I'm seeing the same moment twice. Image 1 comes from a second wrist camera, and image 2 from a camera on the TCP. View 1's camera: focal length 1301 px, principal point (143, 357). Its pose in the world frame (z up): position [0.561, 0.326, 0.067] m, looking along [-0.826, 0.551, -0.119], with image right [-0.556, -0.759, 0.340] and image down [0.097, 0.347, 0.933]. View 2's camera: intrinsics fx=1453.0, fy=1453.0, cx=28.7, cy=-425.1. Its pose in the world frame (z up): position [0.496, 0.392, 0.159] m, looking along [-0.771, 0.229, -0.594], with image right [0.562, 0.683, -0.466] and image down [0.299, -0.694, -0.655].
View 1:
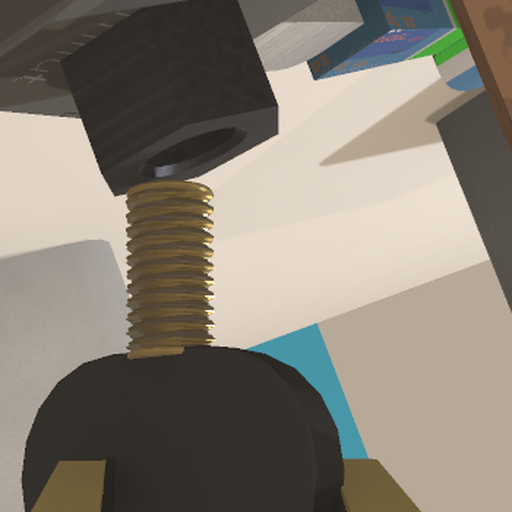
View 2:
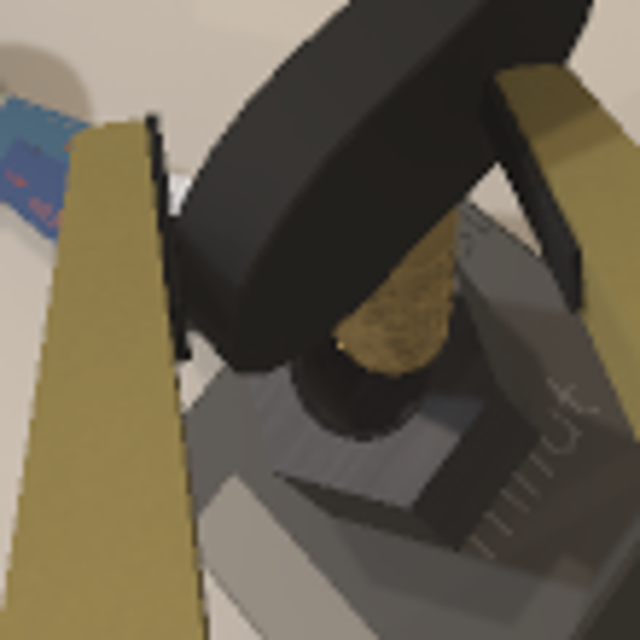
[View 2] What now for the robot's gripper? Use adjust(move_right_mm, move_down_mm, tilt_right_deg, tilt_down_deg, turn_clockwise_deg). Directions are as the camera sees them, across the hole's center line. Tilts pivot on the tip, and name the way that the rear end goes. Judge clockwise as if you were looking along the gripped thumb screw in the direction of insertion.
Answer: adjust(-3.6, 1.9, -20, 1, 0)
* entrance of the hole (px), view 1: (192, 153)
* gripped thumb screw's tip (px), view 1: (169, 190)
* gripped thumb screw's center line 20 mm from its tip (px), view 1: (171, 370)
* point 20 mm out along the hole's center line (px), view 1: (256, 322)
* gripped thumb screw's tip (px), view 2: (387, 313)
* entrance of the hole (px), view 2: (360, 356)
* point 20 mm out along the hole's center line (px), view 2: (273, 267)
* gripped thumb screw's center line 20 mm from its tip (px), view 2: (391, 202)
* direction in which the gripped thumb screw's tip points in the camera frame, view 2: [0.14, 0.74, 0.65]
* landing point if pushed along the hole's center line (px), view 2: (397, 325)
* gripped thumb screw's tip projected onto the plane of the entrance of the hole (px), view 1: (161, 168)
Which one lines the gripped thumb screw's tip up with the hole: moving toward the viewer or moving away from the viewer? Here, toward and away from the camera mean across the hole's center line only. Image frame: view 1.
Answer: toward
